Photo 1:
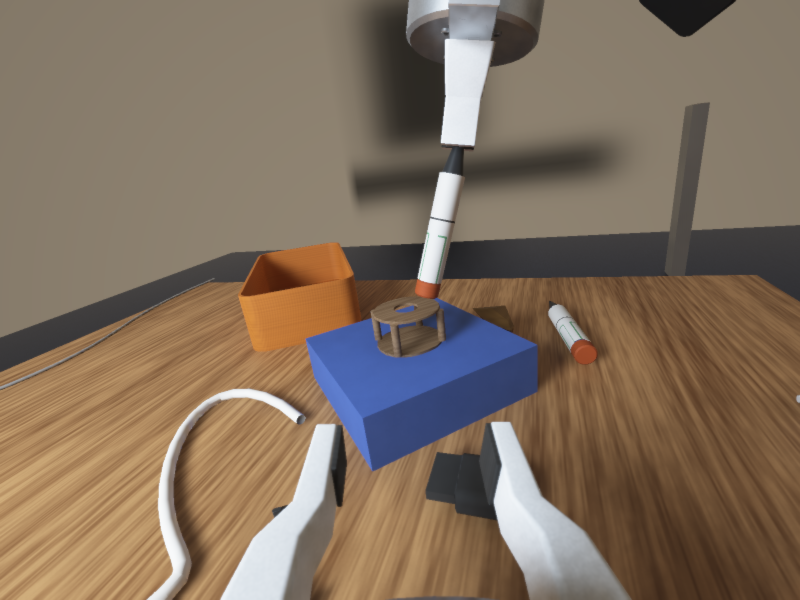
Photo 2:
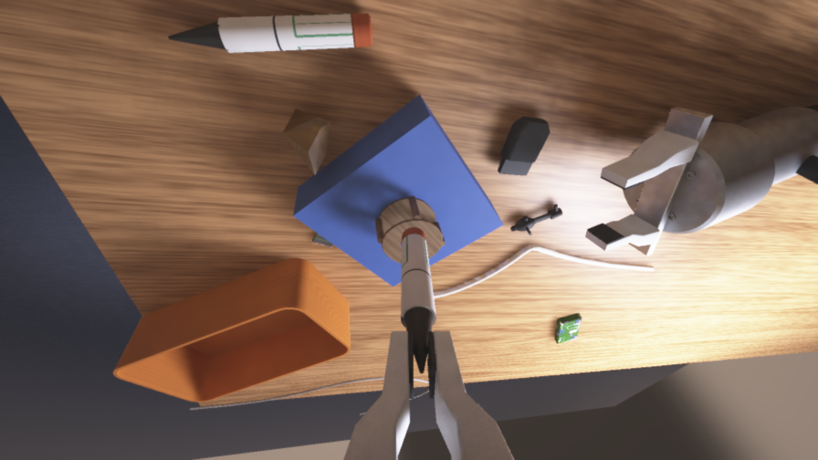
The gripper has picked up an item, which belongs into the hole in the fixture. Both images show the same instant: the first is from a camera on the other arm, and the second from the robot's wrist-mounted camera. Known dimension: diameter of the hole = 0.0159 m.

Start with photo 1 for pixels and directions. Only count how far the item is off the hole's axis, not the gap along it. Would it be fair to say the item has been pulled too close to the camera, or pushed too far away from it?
pulled

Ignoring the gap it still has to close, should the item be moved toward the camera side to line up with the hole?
No

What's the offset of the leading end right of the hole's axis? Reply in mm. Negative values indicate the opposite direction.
+13.7

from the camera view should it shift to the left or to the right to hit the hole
to the left

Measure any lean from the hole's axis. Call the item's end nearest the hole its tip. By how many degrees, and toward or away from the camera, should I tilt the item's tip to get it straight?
6 degrees, away from the camera.
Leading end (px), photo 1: [426, 295]
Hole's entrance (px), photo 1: [405, 307]
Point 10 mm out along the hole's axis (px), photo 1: [404, 293]
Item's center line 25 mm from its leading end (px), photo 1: [434, 257]
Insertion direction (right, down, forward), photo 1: [0.12, 0.93, 0.35]
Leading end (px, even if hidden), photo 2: [413, 237]
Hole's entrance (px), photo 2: [411, 244]
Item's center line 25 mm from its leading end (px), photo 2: [414, 257]
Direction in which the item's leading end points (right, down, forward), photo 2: [-0.02, -0.45, 0.89]
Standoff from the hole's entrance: 7.1 mm
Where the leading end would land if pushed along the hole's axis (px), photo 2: [411, 229]
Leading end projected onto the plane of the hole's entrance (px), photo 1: [427, 306]

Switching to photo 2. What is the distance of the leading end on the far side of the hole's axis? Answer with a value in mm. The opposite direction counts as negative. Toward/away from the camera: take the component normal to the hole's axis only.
-13.6

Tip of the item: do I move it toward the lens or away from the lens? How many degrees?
Toward the lens, 18°

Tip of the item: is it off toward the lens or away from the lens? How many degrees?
Away from the lens, 18°

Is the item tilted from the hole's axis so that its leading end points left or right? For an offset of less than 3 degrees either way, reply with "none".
Right
